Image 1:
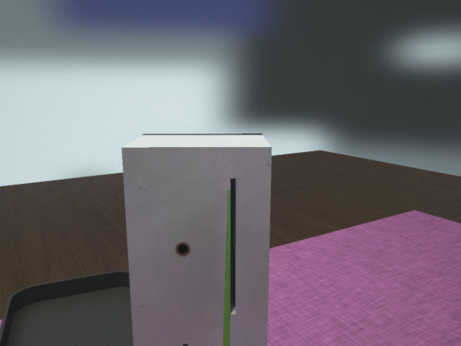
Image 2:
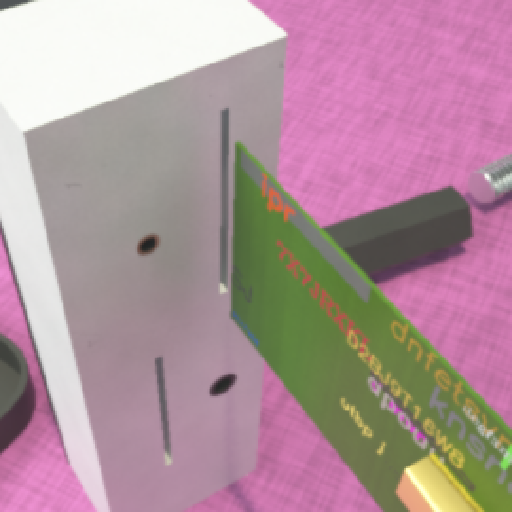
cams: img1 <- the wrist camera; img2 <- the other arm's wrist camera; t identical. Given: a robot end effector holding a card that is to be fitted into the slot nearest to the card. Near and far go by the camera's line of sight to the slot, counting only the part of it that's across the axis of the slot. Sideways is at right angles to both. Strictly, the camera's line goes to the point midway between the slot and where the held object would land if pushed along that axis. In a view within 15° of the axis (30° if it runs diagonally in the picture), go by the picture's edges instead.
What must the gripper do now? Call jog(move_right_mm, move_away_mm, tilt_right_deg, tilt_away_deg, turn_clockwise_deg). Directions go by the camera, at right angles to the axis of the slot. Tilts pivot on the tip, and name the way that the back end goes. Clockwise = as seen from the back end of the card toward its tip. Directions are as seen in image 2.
jog(2.4, -0.9, 1, 0, 0)
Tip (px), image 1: [228, 261]
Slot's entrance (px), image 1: [233, 249]
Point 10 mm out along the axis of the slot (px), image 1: [233, 260]
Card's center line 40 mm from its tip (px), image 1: [228, 328]
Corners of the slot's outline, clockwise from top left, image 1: [230, 179], [235, 179], [235, 313], [230, 313]
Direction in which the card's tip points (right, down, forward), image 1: [0.00, -0.22, 0.97]
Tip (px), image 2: [233, 238]
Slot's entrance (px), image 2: [224, 211]
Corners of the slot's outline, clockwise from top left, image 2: [220, 112], [229, 108], [227, 289], [220, 293]
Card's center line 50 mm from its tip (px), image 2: [377, 408]
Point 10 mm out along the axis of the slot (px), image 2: [249, 239]
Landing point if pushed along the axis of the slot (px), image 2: [217, 220]
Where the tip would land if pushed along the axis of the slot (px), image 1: [228, 253]
